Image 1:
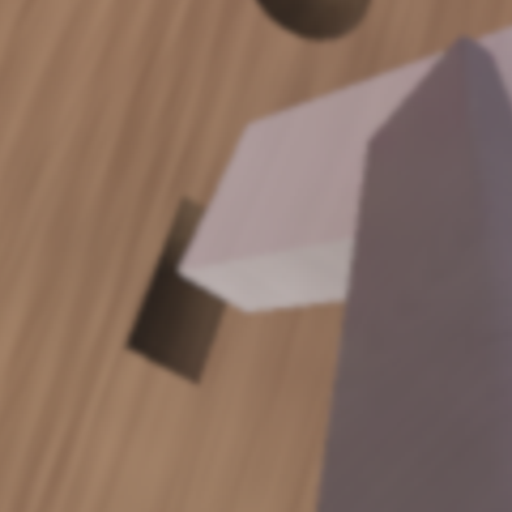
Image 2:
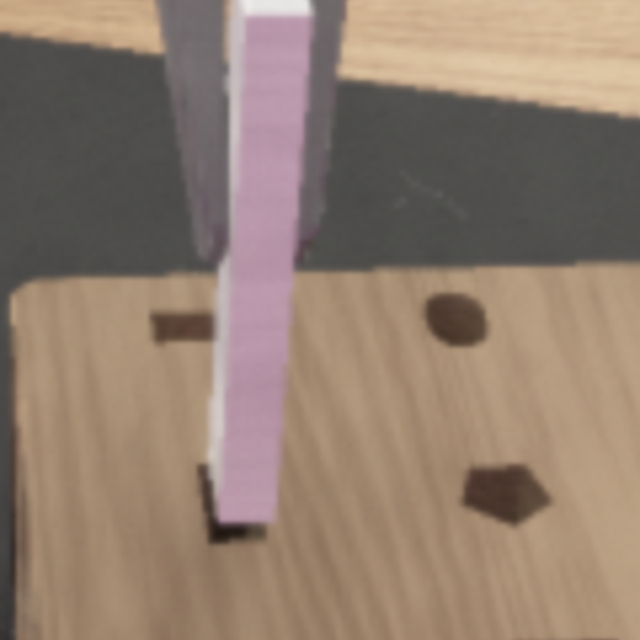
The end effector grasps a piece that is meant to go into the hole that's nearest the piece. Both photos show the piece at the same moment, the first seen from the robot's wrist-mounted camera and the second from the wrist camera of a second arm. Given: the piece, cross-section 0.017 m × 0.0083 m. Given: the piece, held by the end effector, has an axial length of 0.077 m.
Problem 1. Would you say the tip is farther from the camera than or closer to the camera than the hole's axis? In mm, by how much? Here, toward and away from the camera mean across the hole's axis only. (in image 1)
farther, 4.7 mm
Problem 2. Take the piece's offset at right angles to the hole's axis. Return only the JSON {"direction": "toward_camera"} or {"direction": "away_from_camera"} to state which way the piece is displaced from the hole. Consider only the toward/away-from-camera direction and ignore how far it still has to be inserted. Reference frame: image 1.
{"direction": "away_from_camera"}
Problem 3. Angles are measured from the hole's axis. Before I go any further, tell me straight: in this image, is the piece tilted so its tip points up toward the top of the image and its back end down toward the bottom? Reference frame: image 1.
Yes
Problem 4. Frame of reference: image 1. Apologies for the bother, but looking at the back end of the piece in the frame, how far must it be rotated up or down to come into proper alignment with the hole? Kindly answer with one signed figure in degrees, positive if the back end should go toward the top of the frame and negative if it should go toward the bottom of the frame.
+5°
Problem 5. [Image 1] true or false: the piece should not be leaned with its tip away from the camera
true
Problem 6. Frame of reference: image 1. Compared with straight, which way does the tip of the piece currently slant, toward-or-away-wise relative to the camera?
Away from the camera
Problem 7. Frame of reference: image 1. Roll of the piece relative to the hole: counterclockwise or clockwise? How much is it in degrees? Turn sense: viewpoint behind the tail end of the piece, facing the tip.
clockwise, 2 degrees
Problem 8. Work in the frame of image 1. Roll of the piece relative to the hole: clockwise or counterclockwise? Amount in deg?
clockwise, 2 degrees
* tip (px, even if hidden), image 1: [244, 217]
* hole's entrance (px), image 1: [190, 288]
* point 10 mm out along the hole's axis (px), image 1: [235, 268]
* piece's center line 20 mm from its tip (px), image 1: [341, 193]
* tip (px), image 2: [241, 491]
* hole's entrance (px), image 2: [231, 502]
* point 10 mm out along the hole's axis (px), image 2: [236, 452]
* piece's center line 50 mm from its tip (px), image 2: [260, 181]
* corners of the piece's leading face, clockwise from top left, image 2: [212, 461], [260, 461], [270, 522], [221, 523]
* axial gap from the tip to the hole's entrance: 7.9 mm
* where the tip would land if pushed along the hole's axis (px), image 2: [237, 530]
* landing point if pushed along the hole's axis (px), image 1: [209, 234]
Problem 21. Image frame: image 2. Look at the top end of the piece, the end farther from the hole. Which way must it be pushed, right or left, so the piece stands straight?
Right
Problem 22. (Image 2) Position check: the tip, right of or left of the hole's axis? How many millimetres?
right, 1.2 mm
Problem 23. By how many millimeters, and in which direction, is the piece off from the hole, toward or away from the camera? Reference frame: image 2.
6.2 mm toward the camera
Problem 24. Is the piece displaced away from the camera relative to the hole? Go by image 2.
No
